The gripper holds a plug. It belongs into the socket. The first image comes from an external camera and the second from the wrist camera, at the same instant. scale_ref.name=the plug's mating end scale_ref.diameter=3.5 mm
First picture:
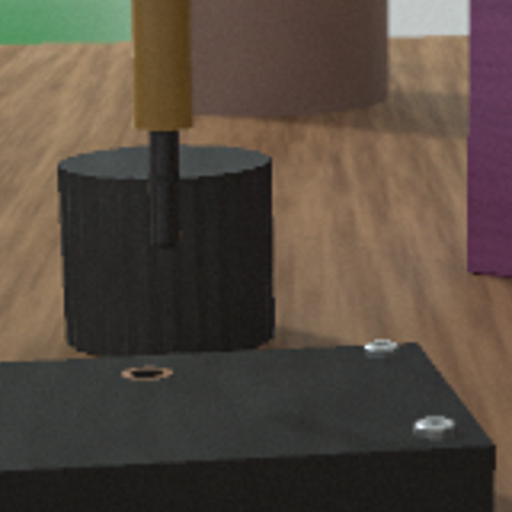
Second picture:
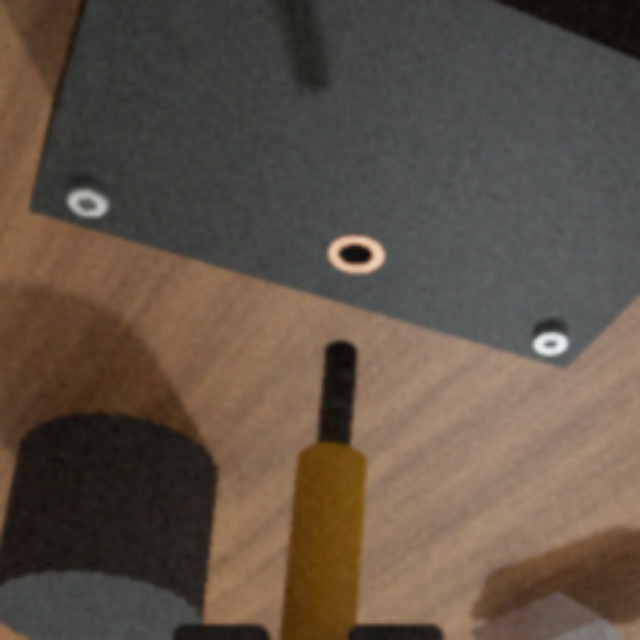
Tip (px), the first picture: [165, 246]
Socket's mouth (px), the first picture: [146, 373]
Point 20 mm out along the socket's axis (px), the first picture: [140, 210]
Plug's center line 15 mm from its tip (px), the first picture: [163, 117]
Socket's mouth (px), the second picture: [356, 254]
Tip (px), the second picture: [341, 346]
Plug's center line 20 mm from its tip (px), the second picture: [327, 514]
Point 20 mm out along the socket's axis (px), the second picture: [348, 400]
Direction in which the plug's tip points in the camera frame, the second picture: [0.03, -0.87, 0.49]
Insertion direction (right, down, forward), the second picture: [0.01, -0.87, 0.49]
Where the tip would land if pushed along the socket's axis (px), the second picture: [348, 226]
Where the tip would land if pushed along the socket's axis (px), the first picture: [170, 380]
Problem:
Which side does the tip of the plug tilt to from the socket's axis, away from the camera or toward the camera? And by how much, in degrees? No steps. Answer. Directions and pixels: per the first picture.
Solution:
0°
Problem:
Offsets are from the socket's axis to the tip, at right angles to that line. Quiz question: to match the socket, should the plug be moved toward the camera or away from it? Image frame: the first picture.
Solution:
Away from it
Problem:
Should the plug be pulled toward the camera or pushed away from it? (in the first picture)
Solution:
pushed
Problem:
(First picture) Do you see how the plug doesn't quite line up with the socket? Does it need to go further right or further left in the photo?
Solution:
It needs to go further left.
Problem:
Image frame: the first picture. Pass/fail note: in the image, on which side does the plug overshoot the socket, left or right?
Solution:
Right
